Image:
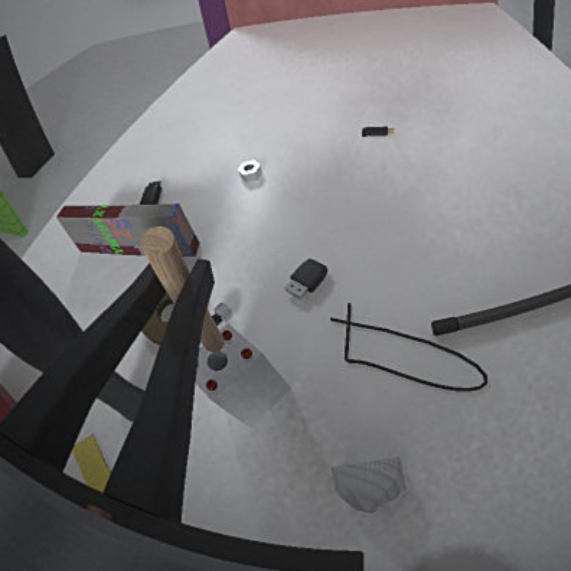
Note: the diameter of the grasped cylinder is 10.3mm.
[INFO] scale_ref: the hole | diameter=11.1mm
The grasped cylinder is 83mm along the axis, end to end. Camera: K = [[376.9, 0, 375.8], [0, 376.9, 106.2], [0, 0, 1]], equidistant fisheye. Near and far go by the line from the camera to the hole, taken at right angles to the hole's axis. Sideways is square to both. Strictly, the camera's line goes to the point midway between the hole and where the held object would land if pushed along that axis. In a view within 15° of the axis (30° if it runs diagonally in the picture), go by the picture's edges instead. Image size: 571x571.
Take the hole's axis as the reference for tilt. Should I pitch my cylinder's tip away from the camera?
No.
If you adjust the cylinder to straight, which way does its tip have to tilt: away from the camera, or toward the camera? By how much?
Toward the camera, 14 degrees
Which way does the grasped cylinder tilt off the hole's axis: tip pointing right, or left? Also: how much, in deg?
Left, 3 degrees
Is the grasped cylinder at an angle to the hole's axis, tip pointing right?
No
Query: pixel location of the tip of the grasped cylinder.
(213, 342)
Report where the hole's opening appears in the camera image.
(217, 361)
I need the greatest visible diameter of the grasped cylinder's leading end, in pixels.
22 px
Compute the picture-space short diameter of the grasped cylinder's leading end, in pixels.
20 px
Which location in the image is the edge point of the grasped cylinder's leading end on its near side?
(220, 349)
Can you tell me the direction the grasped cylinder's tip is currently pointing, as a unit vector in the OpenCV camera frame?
[-0.14, 0.82, 0.56]
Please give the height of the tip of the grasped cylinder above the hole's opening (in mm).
13.3 mm
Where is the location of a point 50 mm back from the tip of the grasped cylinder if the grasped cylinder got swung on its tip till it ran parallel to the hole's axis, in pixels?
(161, 277)
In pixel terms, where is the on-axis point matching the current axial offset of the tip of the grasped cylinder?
(205, 348)
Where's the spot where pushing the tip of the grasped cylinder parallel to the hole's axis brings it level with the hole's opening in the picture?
(224, 354)
